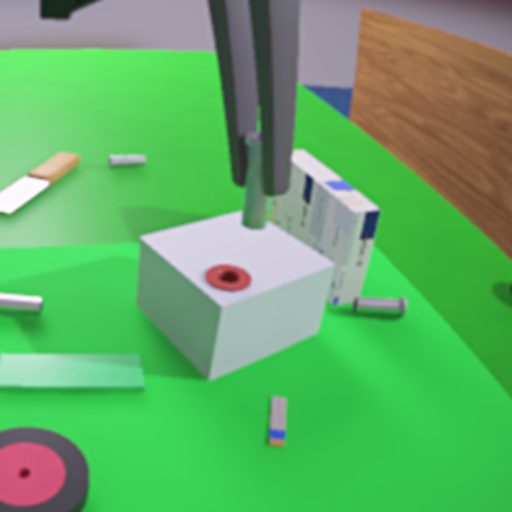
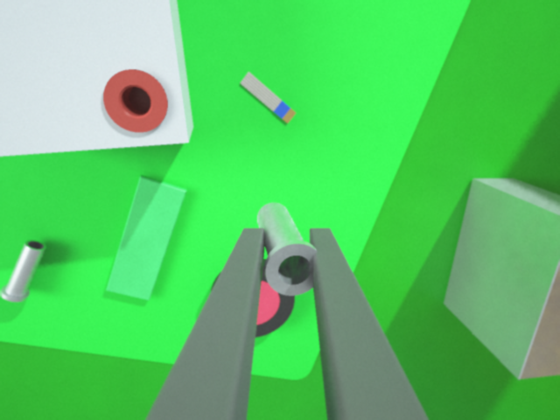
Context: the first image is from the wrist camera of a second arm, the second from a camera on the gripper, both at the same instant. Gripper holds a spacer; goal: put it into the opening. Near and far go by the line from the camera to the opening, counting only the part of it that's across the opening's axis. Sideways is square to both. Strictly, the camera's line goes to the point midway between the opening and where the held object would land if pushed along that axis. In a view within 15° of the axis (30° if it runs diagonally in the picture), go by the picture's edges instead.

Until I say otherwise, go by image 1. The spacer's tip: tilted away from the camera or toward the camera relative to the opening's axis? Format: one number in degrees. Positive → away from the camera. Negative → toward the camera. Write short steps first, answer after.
If it were straight, the spacer would be seen about 64° from end-on
It's seen about 64° from end-on
Its rear end leans 64 - 64 = 0°
Answer: 0
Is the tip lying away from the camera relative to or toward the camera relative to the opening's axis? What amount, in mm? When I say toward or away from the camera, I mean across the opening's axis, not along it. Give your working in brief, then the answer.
Tip at (253,224), opening at (228,276)
Gap along the axis ≈ 55.5 mm
Pushed straight in, it lands at (232,345)
Its miss has a component of 67.3 px toward the camera
Scale that way ≈ 1.26 px/mm
Offset = 67.3 / 1.26 = 53.4 mm
Answer: Toward, 53.4 mm
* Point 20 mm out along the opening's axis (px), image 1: (233,240)
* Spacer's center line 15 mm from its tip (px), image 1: (258,185)
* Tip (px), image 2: (273,217)
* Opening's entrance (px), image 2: (135,101)
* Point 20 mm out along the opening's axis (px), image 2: (125,106)
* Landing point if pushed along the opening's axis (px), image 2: (254,171)
